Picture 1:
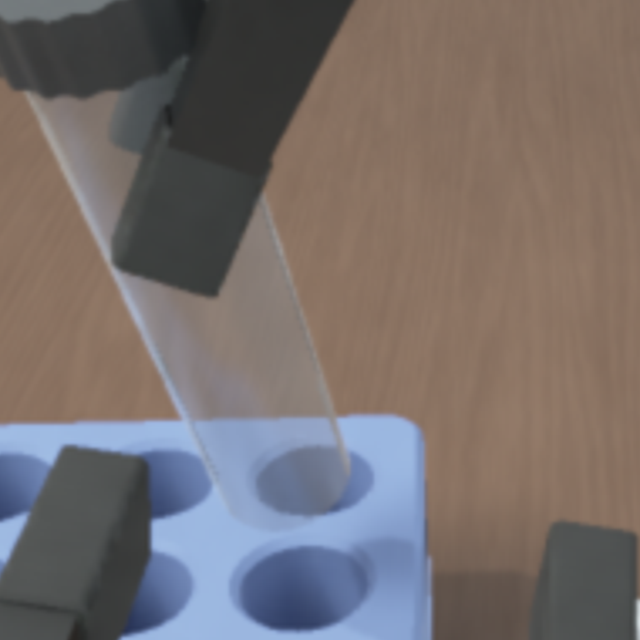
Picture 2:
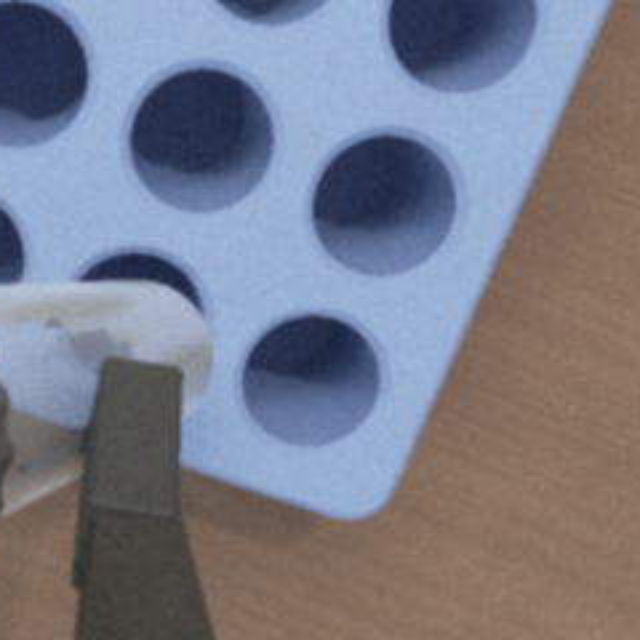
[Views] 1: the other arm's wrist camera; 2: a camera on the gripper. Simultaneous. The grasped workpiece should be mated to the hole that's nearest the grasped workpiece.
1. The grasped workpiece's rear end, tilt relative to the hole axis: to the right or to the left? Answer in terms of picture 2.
Left
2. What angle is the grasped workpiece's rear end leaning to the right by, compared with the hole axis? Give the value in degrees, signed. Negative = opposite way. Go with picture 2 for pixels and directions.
-15
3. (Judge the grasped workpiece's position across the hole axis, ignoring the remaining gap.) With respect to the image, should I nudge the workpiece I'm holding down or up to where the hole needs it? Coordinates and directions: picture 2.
down
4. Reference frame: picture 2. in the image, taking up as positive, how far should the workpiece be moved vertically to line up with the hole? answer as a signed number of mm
-1.2 mm
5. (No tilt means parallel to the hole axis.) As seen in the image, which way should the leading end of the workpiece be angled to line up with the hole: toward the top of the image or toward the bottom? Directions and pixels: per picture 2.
top
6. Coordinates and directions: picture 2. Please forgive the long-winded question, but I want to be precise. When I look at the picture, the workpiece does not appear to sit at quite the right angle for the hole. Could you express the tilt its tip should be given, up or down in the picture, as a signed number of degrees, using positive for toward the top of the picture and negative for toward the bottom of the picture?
+12°
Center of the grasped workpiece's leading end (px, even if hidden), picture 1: (285, 476)
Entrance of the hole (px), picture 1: (303, 580)
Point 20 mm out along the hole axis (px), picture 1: (294, 510)
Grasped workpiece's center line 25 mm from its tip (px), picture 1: (256, 405)
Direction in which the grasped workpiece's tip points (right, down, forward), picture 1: [0.11, 0.55, 0.83]
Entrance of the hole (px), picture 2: (134, 323)
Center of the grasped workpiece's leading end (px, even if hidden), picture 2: (138, 357)
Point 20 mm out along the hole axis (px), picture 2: (137, 349)
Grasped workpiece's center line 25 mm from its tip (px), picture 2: (102, 367)
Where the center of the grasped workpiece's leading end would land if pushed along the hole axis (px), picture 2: (135, 317)
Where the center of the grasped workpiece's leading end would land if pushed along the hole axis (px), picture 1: (297, 581)
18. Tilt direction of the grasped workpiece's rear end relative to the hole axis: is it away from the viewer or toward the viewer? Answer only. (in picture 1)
Toward
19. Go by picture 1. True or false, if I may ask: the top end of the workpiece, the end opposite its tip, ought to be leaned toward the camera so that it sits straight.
False
